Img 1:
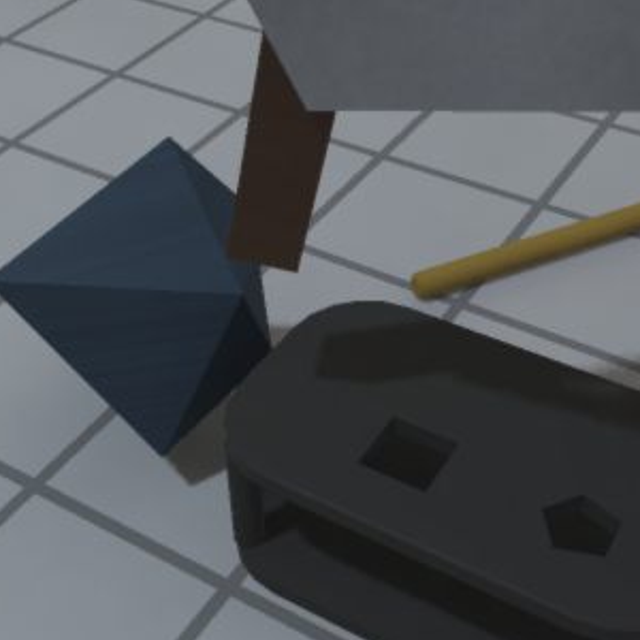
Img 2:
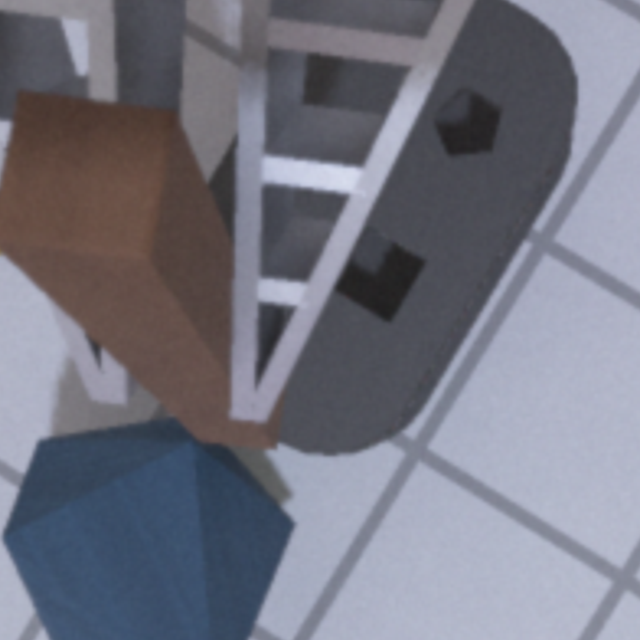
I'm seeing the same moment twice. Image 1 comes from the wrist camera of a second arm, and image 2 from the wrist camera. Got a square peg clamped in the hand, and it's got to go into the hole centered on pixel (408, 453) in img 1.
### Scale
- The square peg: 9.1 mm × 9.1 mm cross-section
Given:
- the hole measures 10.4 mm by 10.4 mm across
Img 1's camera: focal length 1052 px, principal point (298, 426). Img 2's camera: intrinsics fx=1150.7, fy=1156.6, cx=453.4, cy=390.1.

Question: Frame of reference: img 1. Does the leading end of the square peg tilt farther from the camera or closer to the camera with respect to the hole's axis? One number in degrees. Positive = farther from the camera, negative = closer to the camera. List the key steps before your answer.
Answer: If it were straight, the square peg would be seen about 54° from end-on
It's seen about 47° from end-on
Its tail end leans 54 - 47 = 7° closer to the camera, so its leading end points farther from the camera
Final answer: 7
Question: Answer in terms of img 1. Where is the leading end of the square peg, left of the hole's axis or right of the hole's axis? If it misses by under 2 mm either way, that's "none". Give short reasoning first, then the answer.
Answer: Leading end at (267, 242), hole at (408, 453)
Gap along the axis ≈ 26.3 mm
Pushed straight in, it lands at (274, 390)
Its miss has a component of 134.4 px left
Scale that way ≈ 7.07 px/mm
Offset = 134.4 / 7.07 = 19.0 mm
Final answer: left
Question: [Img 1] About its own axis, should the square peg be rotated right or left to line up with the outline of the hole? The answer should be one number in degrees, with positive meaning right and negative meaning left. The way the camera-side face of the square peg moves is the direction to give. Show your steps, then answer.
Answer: Across its leading end, its midline runs from (232, 234) to (301, 250)
Matched to the hole, that would run from (237, 225) to (296, 259)
So it's rolled about 24° right
Final answer: -24
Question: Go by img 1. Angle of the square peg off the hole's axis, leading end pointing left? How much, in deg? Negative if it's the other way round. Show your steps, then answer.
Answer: Leading end at (267, 242)
20 mm back along its center line: (293, 113)
If it were straight, that would be at (259, 98)
The difference has a component of 34.4 px right
At about 8.78 px/mm, that's 34.4 / 8.78 = 3.9 mm
Its tail end leans asin(3.9 / 20) = 11° that way, so its leading end points left
Final answer: 11
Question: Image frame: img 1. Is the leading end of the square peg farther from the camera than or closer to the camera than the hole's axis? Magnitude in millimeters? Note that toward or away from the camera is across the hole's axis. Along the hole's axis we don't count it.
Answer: farther, 12.1 mm
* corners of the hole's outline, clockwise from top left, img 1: (393, 416), (459, 443), (425, 492), (357, 462)
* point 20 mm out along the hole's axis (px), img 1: (417, 343)
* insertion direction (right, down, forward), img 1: [0.02, 0.70, 0.72]
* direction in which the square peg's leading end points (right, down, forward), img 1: [-0.17, 0.59, 0.79]
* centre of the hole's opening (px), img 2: (377, 274)
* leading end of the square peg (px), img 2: (244, 408)
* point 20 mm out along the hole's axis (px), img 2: (355, 258)
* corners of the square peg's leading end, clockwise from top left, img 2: (213, 367), (288, 376), (276, 451), (201, 441)
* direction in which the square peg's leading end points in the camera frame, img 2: [-0.05, 0.19, 0.98]
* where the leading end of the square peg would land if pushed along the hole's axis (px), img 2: (291, 406)
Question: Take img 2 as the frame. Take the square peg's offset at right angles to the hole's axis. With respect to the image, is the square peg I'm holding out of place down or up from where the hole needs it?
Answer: down
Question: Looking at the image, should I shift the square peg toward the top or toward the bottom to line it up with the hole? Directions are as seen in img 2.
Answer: Shift it toward the top of the image.
